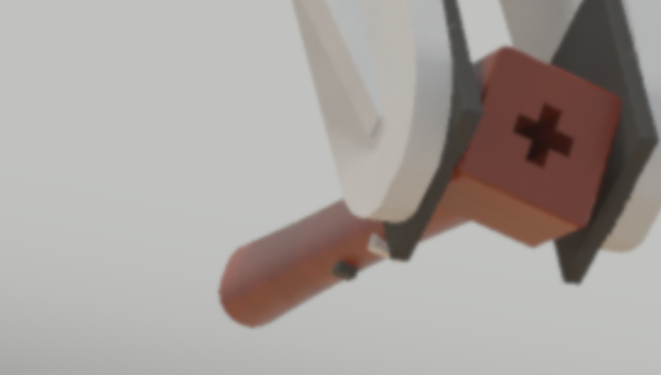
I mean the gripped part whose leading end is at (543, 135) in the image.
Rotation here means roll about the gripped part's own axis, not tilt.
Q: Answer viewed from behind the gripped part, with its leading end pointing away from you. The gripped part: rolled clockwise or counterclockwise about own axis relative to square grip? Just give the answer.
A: counterclockwise
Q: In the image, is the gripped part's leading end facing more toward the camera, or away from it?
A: toward
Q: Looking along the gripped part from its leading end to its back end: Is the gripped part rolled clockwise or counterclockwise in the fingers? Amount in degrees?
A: clockwise, 16°
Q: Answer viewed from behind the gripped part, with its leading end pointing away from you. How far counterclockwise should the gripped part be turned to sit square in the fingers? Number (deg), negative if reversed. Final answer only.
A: -16
